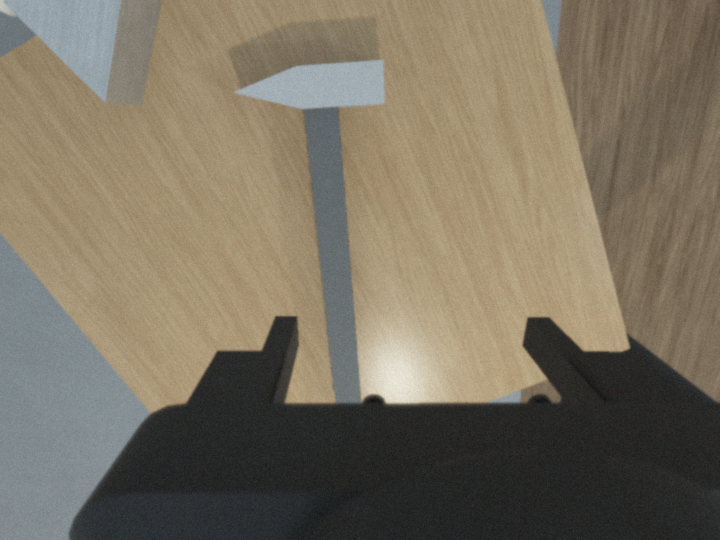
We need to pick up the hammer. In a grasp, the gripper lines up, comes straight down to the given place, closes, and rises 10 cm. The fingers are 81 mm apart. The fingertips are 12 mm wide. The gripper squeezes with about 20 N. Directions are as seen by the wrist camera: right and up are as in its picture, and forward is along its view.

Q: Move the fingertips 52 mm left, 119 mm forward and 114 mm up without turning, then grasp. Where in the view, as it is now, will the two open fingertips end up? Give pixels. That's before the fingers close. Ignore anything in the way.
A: (249, 130) and (370, 132)

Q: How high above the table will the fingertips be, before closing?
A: 14 mm

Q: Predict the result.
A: It's held firmly, and lifts cleanly.
